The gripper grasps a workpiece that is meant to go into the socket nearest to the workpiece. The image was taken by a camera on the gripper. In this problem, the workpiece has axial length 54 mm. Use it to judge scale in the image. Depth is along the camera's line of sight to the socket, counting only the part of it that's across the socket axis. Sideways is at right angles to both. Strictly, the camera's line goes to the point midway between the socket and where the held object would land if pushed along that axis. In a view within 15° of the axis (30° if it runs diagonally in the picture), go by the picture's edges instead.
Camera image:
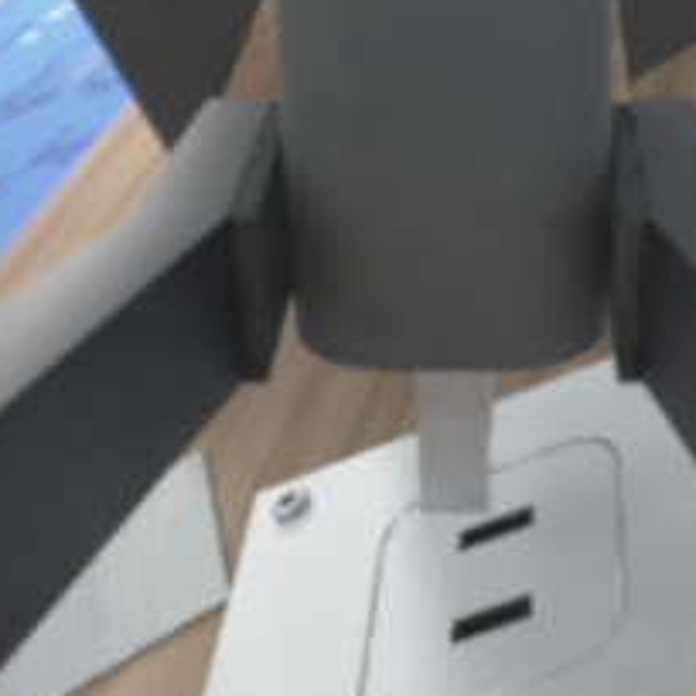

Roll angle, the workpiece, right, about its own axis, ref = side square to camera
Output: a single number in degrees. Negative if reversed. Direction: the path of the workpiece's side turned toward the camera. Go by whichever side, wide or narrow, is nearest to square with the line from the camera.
-3

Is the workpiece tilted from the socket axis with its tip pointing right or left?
Left

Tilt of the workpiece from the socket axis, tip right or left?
Left

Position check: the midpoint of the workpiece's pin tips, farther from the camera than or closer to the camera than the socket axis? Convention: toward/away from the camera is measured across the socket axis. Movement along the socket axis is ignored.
Farther

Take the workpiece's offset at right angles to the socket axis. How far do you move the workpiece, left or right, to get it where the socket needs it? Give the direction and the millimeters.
2.0 mm left

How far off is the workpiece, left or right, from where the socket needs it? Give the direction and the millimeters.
2.0 mm right

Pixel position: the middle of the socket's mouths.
(493, 571)

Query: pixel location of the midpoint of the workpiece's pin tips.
(458, 470)

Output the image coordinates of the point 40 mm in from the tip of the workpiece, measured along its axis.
(449, 71)

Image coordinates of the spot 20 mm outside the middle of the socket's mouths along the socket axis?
(395, 407)

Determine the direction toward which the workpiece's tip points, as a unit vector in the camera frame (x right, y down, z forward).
[0.00, 0.91, 0.42]

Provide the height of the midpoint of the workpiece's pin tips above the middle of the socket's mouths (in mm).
7.9 mm

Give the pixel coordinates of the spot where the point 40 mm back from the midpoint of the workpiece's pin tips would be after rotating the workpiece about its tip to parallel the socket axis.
(248, 116)

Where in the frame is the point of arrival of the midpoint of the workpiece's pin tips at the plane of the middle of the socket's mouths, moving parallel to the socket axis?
(494, 531)
